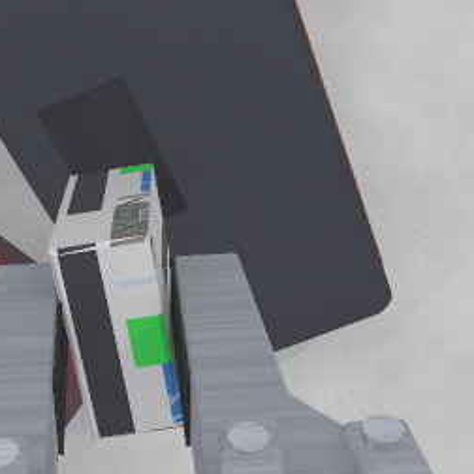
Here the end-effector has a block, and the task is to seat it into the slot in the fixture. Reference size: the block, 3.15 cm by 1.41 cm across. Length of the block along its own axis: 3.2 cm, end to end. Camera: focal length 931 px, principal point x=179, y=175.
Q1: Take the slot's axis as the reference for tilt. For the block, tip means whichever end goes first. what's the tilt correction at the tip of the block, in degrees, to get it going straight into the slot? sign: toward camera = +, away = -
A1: +18°
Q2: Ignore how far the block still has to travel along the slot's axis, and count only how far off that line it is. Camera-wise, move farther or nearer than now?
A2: Nearer
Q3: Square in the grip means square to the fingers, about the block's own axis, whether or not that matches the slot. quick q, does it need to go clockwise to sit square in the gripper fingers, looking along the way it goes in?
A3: yes
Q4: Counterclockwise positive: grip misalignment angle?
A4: +8°
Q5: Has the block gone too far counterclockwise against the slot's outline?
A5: No
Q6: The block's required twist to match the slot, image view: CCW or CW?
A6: CCW
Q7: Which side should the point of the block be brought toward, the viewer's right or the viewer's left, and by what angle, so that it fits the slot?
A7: The viewer's left, 6°
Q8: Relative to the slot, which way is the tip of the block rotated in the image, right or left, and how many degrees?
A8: Right, 6 degrees
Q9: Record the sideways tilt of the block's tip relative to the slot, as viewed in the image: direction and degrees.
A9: Right, 6°
